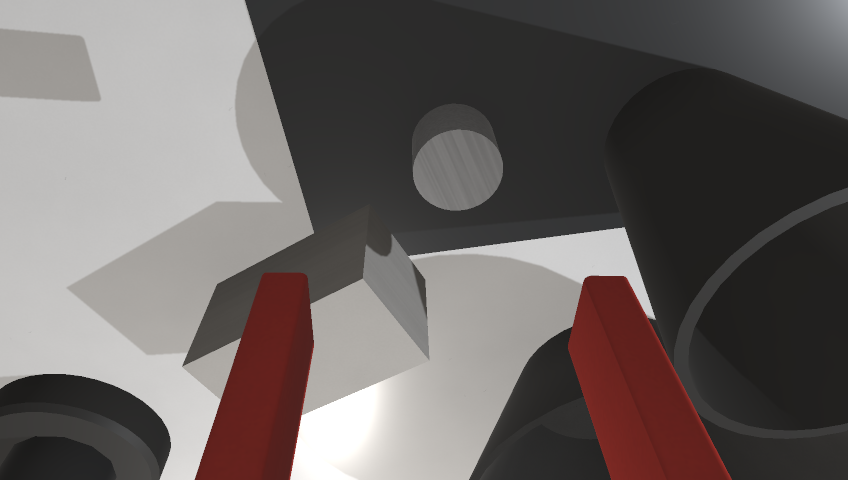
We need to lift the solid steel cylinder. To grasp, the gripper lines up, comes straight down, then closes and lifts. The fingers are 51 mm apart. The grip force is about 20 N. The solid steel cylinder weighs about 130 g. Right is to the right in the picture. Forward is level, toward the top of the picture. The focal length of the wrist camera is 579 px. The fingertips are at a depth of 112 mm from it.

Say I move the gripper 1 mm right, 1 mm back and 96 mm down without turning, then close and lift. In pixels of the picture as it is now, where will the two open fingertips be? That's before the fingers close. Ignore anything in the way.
(354, 121) and (507, 124)

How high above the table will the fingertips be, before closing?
18 mm

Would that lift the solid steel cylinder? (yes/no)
no

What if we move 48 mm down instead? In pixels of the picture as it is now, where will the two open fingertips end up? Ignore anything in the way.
(335, 189) and (530, 192)

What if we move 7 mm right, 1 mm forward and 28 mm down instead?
(355, 228) and (574, 231)

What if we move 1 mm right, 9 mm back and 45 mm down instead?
(342, 223) and (533, 226)

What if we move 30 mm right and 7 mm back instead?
(465, 337) and (715, 338)

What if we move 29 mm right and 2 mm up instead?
(461, 317) and (725, 318)

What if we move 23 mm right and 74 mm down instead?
(419, 145) and (588, 148)
